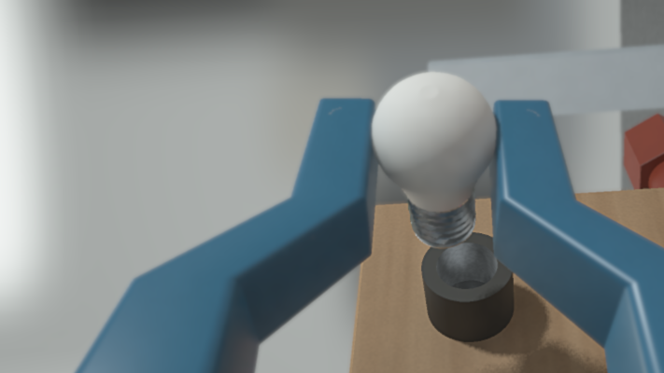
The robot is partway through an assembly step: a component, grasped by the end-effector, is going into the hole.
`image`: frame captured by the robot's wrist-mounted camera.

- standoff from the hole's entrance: 18.8 mm
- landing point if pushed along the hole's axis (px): (451, 289)
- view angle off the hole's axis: 42 degrees
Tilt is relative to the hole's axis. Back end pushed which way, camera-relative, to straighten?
Away from the camera.
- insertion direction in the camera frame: [0.09, 0.78, 0.63]
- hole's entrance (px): (466, 265)
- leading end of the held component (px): (443, 222)
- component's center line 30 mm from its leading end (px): (431, 112)
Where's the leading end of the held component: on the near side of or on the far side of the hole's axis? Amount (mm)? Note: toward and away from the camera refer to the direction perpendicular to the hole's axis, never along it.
near side, 5.9 mm
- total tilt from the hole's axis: 11 degrees
